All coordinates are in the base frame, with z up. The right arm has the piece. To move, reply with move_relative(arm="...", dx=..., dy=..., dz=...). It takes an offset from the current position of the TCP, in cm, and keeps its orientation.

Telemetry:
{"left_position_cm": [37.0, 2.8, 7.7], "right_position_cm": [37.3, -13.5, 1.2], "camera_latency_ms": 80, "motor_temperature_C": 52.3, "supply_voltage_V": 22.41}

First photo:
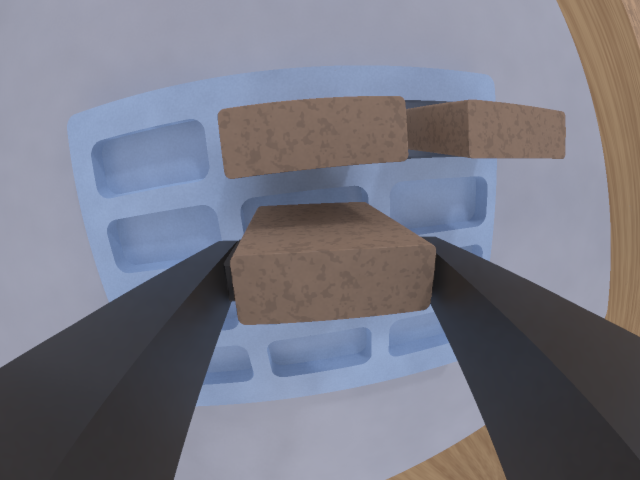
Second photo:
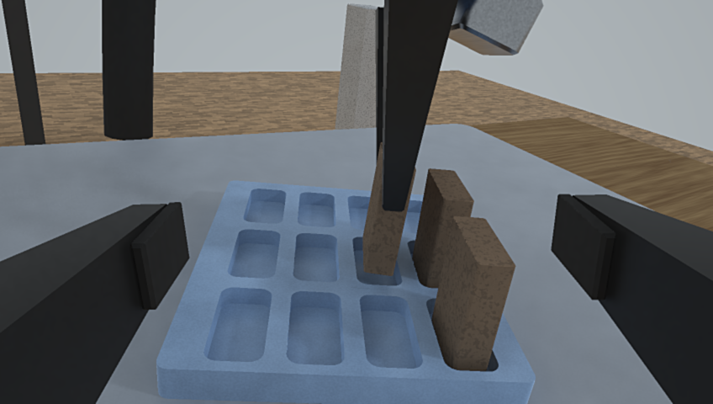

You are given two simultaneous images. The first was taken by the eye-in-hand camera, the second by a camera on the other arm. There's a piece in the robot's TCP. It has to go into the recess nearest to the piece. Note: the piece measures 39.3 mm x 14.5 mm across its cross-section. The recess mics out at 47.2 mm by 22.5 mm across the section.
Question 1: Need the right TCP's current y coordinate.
-13.5
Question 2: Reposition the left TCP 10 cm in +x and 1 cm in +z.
move_relative(arm="left", dx=10.0, dy=0.0, dz=1.0)
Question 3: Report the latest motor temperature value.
52.3 C
